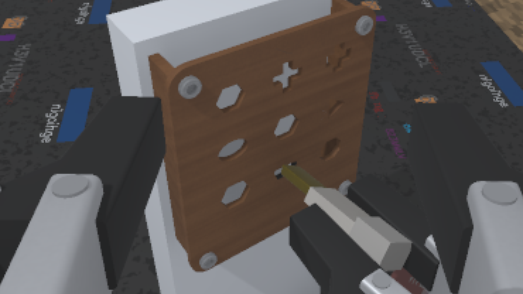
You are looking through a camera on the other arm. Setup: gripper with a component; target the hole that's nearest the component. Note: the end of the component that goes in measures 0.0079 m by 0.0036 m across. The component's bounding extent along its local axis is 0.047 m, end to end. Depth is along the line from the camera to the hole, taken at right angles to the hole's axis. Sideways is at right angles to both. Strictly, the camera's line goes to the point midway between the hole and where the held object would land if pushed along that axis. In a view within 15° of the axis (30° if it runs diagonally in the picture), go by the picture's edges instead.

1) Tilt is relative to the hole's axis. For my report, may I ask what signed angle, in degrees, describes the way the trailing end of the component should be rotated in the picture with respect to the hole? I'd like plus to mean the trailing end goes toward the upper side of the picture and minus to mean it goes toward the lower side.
-4°

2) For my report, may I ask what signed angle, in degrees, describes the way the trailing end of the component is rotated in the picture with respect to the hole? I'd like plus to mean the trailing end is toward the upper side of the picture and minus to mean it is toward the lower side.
+4°

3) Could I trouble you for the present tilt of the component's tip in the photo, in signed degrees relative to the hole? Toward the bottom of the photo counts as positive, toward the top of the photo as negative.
+4°

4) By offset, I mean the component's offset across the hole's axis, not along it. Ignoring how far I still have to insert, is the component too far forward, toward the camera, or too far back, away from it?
It's too far forward.

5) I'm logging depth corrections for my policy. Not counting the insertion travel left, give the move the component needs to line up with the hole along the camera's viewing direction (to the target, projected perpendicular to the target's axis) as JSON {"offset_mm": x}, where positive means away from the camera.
{"offset_mm": 1.8}

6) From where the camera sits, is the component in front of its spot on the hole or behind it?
in front

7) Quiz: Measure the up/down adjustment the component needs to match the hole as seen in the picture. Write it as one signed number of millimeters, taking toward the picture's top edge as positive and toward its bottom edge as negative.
-1.0 mm

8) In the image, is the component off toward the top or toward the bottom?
Top

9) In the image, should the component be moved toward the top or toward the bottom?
Bottom

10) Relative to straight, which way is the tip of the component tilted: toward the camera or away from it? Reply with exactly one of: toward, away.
away

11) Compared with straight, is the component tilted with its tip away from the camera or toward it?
It's tilted with its tip away from the camera.

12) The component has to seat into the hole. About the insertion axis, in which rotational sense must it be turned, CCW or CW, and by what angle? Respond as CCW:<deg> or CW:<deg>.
CCW:32

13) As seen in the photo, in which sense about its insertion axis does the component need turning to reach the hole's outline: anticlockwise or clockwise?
anticlockwise

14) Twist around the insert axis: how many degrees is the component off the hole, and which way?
32°, clockwise
